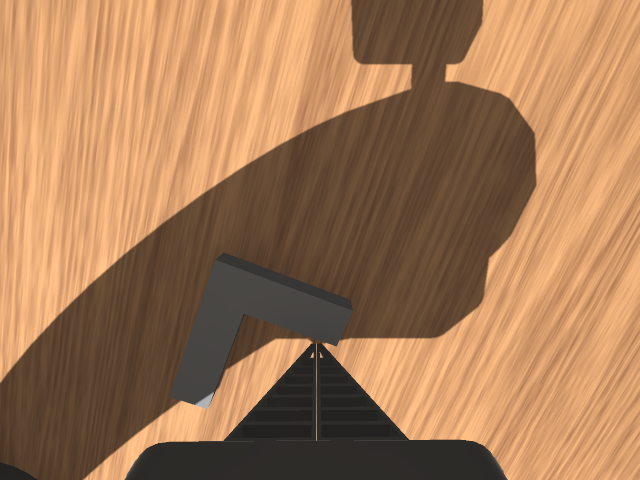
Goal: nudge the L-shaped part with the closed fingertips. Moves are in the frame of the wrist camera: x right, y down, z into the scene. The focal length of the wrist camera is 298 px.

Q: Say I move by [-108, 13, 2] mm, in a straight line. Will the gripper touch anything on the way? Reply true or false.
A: true
